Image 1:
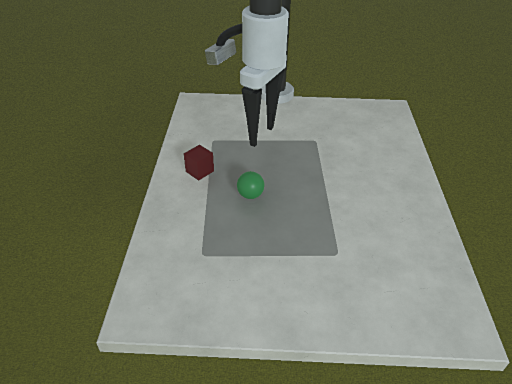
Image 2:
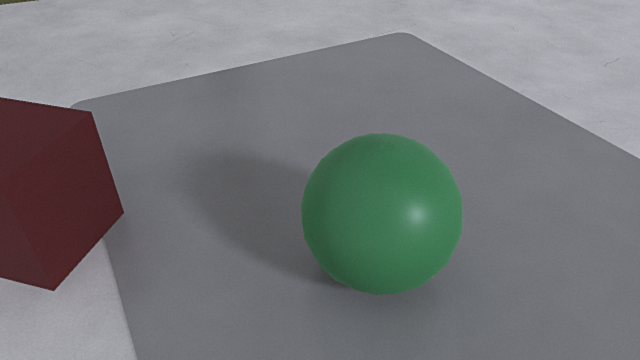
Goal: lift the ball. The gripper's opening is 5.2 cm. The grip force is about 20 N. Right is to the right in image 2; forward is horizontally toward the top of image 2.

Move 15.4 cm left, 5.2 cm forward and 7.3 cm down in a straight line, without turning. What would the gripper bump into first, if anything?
Nothing
